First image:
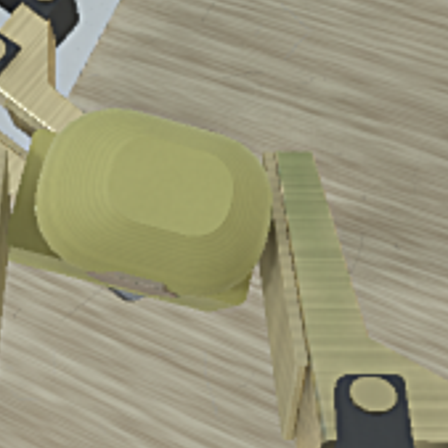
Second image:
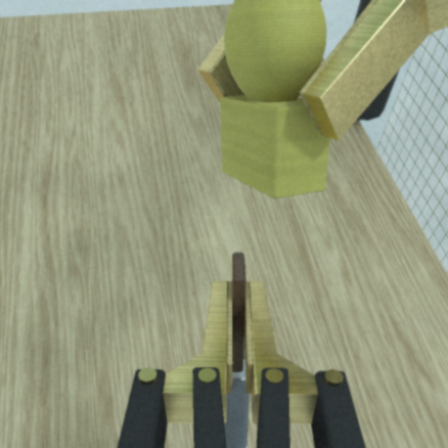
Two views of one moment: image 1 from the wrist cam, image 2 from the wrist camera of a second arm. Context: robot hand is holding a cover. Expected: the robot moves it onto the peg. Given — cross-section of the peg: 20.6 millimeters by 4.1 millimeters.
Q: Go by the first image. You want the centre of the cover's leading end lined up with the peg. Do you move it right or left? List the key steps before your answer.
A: Leading end at (121, 235), peg at (151, 225)
Gap along the axis ≈ 27.3 mm
Pushed straight on, it lands at (106, 248)
Its miss has a component of 45.4 px left
Scale that way ≈ 5.79 px/mm
Offset = 45.4 / 5.79 = 7.8 mm
So: right
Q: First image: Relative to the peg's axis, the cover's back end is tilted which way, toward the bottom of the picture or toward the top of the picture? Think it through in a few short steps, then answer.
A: Leading end at (121, 235)
30 mm back along its center line: (149, 207)
If it were straight, that would be at (145, 214)
The difference has a component of 7.0 px toward the top of the picture
At about 8.08 px/mm, that's 7.0 / 8.08 = 0.9 mm
Its back end leans asin(0.9 / 30) = 2° that way, so its leading end points toward the bottom of the picture
So: up
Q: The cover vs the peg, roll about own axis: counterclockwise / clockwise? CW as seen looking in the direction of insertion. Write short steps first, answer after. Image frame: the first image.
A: Across its leading end, its midline runs from (15, 206) to (226, 262)
Matched to the peg, that would run from (36, 165) to (206, 303)
So it's rolled about 25° counterclockwise
So: counterclockwise
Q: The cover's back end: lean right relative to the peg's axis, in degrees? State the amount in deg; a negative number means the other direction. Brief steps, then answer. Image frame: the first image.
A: Leading end at (121, 235)
30 mm back along its center line: (149, 207)
If it were straight, that would be at (145, 214)
The difference has a component of 4.7 px right
At about 8.12 px/mm, that's 4.7 / 8.12 = 0.6 mm
Its back end leans asin(0.6 / 30) = 1° that way, so its leading end points left
So: 1
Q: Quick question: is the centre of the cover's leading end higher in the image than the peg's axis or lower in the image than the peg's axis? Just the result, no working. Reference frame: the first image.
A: lower
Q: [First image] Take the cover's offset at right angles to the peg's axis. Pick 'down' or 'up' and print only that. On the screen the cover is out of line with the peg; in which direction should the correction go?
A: up
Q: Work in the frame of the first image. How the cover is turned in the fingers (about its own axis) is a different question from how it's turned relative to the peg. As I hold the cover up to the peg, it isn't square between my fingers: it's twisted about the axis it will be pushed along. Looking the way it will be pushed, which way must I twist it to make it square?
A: Counterclockwise
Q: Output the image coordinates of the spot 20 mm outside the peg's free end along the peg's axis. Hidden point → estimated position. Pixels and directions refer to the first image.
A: (167, 213)
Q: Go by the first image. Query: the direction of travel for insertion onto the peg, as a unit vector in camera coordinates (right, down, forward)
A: [-0.12, 0.10, 0.99]
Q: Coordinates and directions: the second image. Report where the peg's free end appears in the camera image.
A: (238, 263)
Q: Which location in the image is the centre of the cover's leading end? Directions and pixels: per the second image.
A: (269, 180)
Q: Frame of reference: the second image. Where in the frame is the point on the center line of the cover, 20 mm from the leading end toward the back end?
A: (271, 102)
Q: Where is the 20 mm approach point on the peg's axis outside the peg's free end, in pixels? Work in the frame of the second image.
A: (240, 201)
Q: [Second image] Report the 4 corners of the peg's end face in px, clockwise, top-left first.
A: (234, 251), (242, 251), (243, 276), (235, 276)
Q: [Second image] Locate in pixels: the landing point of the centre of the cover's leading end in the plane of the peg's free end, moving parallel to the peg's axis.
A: (264, 268)
